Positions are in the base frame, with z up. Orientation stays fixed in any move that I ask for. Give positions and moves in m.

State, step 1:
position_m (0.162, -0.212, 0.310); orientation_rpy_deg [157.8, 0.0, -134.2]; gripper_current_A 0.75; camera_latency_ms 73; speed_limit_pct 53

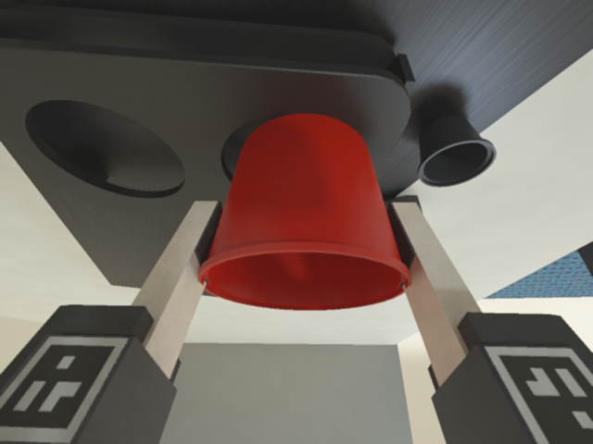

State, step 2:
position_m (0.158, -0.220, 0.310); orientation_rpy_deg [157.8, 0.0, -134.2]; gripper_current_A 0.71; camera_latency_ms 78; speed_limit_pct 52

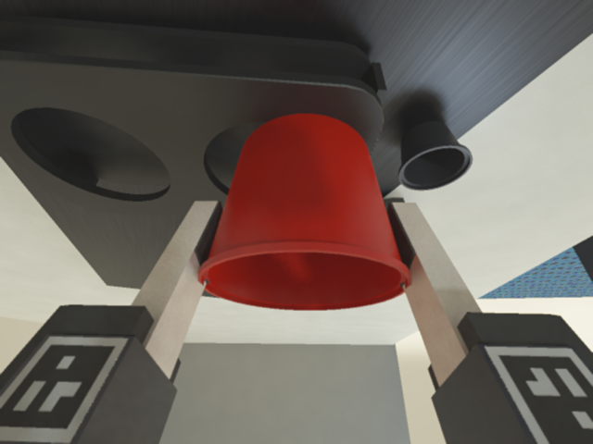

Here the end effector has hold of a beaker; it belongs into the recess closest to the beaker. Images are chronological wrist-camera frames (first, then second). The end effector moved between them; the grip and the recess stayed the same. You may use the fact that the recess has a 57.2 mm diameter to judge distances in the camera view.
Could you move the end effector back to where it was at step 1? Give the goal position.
(0.162, -0.212, 0.310)
